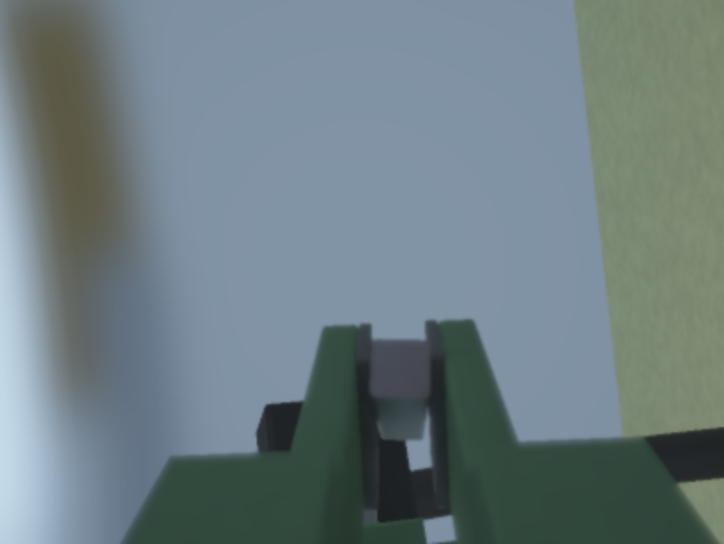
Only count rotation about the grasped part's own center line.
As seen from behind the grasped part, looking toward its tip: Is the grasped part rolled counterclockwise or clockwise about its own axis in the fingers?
clockwise
